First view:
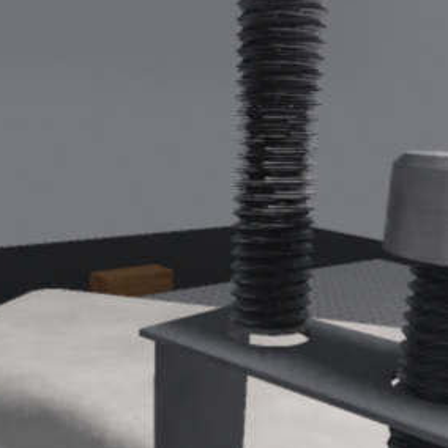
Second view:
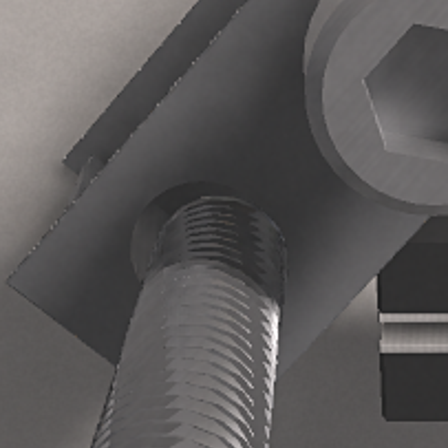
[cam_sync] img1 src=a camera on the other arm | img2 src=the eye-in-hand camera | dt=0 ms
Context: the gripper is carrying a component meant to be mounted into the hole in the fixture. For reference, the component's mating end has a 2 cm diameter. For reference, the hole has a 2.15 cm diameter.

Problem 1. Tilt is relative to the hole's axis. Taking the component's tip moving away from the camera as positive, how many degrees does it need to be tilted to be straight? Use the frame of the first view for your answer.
2°
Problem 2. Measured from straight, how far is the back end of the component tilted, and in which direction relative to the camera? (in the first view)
2°, away from the camera
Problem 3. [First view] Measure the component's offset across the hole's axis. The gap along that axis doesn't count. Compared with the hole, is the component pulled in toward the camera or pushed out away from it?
Pulled in
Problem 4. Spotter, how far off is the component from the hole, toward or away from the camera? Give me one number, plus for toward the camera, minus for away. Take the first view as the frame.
+3 mm
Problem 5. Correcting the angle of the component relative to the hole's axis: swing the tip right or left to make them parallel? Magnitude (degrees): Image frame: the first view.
Left, 1°
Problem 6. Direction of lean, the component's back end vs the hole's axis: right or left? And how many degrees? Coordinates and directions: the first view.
Left, 1°
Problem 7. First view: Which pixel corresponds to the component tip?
(269, 326)
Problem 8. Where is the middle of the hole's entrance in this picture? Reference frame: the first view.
(267, 332)
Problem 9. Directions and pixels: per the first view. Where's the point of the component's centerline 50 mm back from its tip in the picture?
(277, 112)
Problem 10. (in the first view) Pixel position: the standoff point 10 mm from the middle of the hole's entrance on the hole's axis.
(270, 293)
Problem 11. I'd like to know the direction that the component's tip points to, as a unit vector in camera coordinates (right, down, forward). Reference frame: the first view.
[-0.01, 0.96, 0.28]
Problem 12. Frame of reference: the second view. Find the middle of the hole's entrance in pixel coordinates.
(202, 250)
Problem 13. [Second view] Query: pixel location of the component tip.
(222, 255)
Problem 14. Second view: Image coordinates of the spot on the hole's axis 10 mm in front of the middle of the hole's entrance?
(199, 273)
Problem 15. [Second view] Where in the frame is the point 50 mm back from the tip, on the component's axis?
(190, 405)
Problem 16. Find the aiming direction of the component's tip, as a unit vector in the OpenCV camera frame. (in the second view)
[0.04, -0.30, 0.95]
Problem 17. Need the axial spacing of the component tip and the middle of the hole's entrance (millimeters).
3 mm
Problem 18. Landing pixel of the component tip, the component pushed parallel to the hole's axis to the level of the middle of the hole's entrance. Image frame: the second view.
(223, 249)
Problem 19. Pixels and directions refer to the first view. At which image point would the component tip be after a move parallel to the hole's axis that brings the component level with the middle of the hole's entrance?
(268, 335)
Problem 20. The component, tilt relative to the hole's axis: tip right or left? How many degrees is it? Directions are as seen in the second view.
Right, 2°
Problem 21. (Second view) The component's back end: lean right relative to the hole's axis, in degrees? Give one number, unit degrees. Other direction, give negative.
-2
